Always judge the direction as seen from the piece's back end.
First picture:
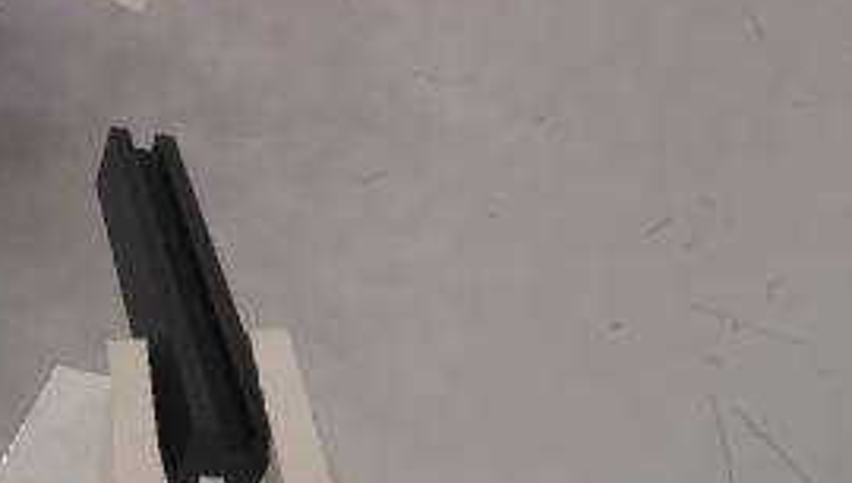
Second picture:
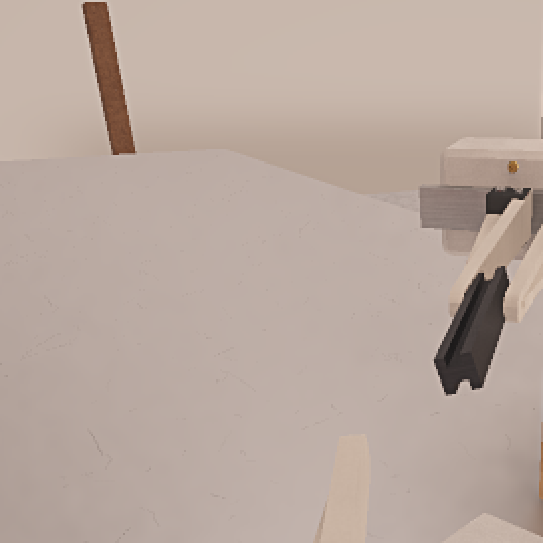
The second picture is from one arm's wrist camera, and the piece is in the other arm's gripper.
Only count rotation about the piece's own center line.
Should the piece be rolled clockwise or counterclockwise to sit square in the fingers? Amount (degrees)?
17° counterclockwise
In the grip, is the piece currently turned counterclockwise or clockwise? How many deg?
17° clockwise
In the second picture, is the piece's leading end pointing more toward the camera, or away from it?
toward
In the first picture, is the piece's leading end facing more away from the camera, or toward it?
away
